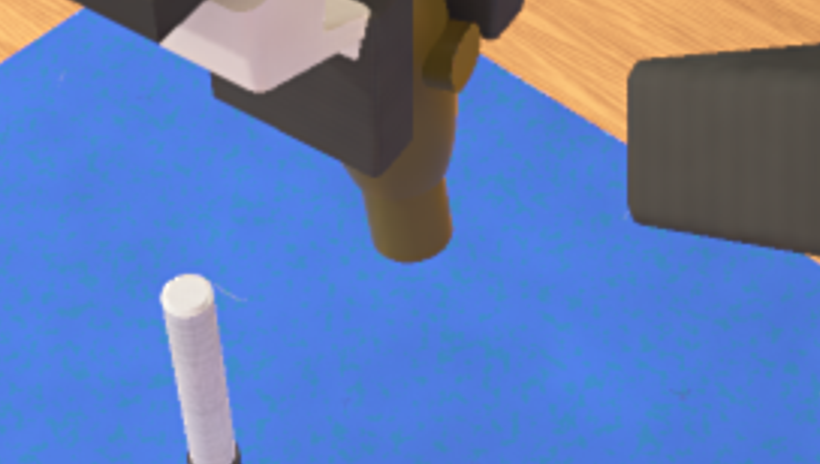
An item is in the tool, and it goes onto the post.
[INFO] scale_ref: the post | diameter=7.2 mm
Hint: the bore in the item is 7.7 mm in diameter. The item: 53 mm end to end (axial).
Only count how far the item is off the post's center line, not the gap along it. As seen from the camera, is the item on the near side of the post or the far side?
far

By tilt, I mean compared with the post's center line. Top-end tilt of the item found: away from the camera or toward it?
The top end is tilted 5° away from the camera.

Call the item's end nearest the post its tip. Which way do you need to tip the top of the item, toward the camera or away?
toward

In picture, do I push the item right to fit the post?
No

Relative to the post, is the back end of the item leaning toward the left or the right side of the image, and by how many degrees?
Toward the left side, 7 degrees
